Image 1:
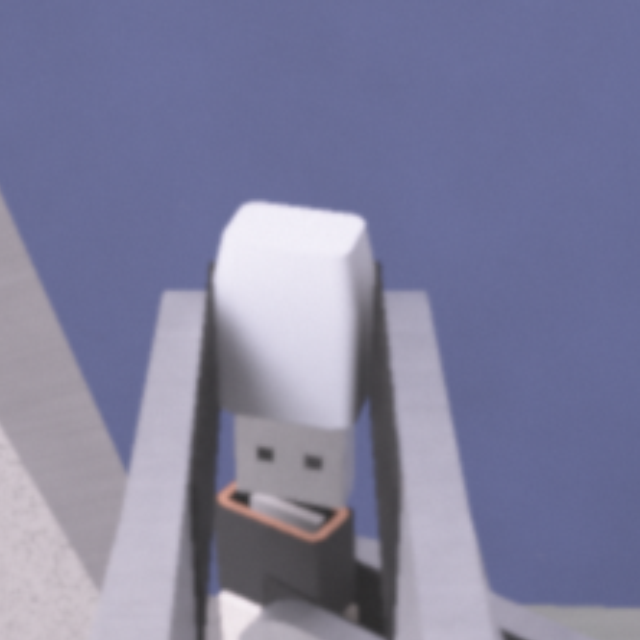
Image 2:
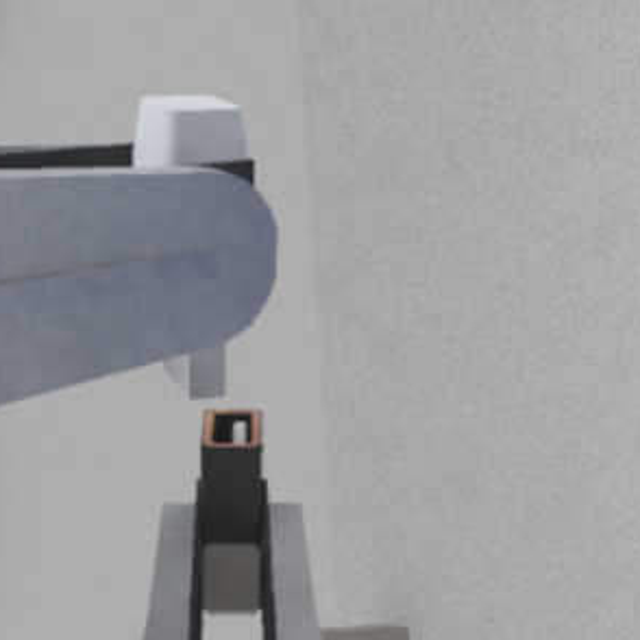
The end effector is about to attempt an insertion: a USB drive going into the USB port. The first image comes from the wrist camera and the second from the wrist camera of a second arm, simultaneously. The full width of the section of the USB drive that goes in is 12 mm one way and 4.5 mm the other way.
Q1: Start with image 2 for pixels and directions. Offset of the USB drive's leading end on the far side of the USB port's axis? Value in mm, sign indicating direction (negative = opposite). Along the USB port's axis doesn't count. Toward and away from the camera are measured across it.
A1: -5.4

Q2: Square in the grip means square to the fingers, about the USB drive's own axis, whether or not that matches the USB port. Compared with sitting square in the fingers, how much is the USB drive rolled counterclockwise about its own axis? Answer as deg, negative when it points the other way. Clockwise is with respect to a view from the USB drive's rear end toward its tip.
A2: -16

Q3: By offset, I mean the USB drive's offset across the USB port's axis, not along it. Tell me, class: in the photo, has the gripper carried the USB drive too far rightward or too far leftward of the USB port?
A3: It has carried it too far leftward.

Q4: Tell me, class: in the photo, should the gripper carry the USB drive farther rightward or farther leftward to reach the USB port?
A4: It should carry it farther rightward.

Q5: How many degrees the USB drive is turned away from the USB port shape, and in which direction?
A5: 19° counterclockwise

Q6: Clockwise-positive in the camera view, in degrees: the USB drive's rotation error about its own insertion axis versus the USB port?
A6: -19°
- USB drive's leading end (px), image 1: [295, 488]
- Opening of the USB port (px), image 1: [282, 505]
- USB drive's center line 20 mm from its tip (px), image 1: [294, 331]
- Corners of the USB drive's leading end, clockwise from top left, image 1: [248, 467], [354, 486], [343, 511], [235, 491]
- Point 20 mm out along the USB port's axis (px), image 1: [274, 356]
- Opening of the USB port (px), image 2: [232, 427]
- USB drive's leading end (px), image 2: [193, 382]
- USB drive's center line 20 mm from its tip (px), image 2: [191, 213]
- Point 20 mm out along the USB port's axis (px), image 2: [232, 269]
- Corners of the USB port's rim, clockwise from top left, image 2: [213, 412], [252, 412], [252, 444], [210, 443]
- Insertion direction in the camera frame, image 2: [-0.01, 0.90, 0.44]
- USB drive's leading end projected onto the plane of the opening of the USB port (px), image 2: [194, 441]
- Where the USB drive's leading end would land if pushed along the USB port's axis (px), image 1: [297, 543]
